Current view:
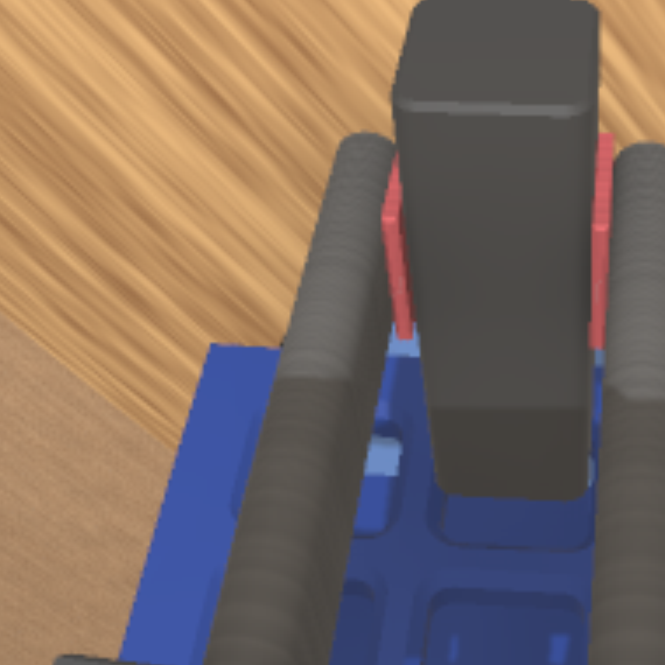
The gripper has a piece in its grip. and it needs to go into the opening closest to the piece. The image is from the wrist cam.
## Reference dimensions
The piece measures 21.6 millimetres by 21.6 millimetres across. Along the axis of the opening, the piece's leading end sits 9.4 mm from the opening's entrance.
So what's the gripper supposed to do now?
It's lined up and straight, so push it straight in.
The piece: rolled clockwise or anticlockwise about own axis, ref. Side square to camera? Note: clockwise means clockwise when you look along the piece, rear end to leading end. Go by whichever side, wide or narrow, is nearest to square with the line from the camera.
clockwise
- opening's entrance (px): [518, 477]
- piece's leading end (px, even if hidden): [516, 441]
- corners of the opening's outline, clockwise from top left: [453, 415], [595, 422], [588, 542], [436, 533]
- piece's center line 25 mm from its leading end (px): [510, 325]
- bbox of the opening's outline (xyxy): [436, 415, 595, 542]
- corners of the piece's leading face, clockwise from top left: [455, 385], [588, 391], [582, 500], [439, 493]
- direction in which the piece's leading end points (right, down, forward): [0.00, 0.76, 0.66]
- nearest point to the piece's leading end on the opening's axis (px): [516, 439]
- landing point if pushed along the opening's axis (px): [518, 478]
